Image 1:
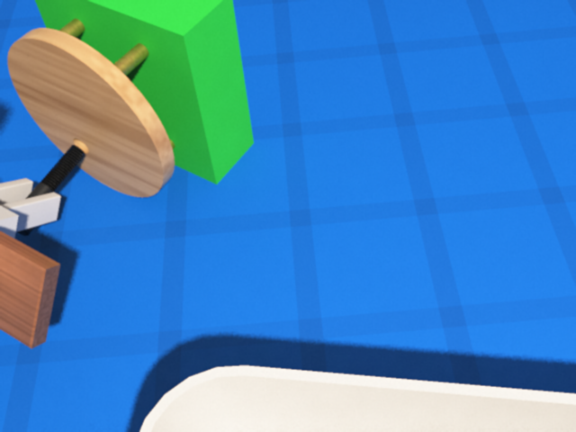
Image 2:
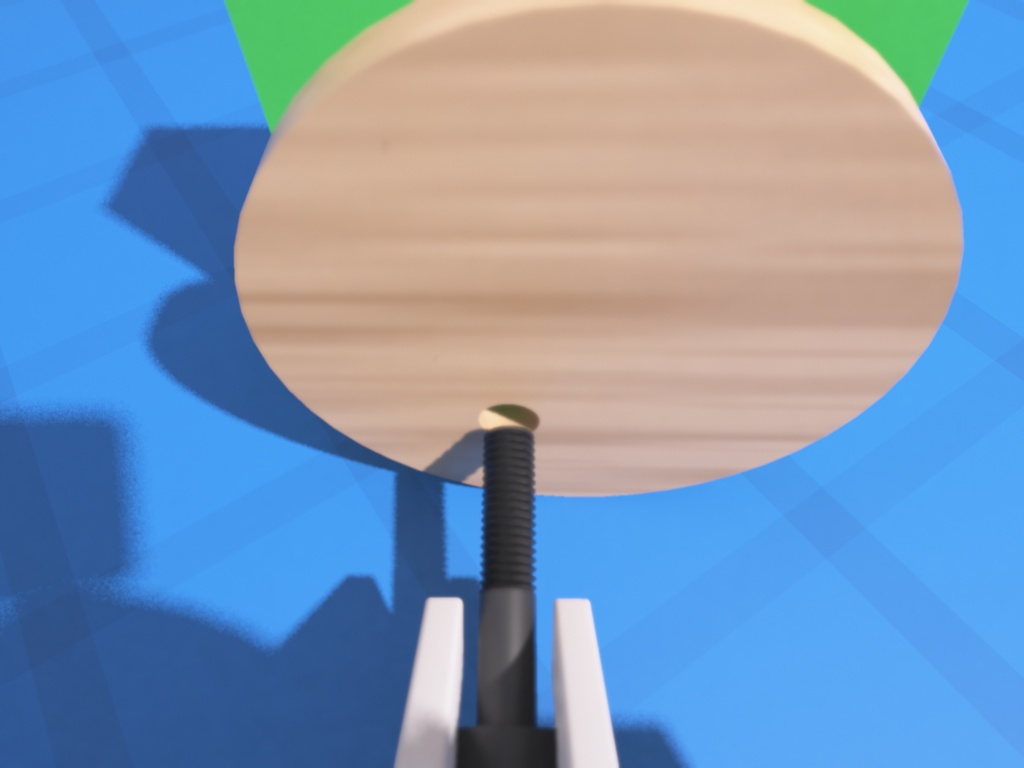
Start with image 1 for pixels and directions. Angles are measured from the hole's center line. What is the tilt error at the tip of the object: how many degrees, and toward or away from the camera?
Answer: 4° toward the camera
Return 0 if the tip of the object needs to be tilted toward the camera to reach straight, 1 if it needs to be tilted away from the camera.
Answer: 1
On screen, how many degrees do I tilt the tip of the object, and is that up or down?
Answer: 6°, down
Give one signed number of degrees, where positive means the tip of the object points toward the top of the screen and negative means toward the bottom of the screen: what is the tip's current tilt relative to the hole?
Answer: 6
